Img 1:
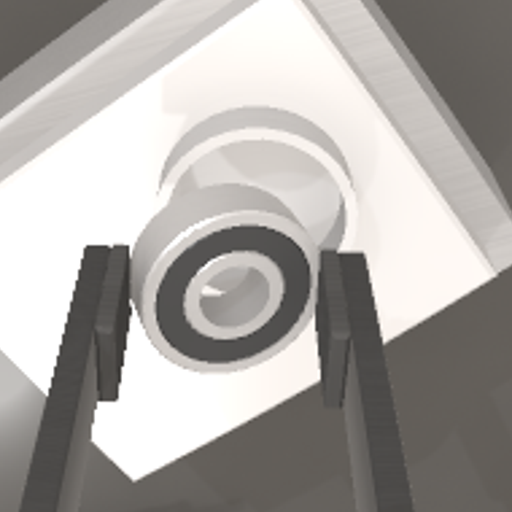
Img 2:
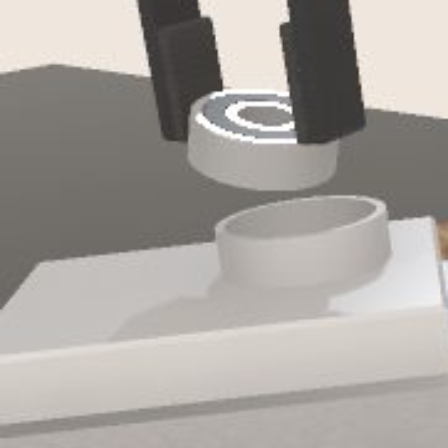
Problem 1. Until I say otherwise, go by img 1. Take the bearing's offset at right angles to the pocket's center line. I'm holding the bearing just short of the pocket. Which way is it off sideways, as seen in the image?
Left.
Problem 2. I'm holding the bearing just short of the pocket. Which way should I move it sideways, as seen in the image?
Right.
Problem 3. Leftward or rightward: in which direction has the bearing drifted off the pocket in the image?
Leftward
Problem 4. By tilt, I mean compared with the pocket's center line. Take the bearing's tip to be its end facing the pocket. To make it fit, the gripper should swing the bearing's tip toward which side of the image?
Right
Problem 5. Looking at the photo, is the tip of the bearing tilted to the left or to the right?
To the left.
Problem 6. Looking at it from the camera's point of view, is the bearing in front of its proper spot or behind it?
behind
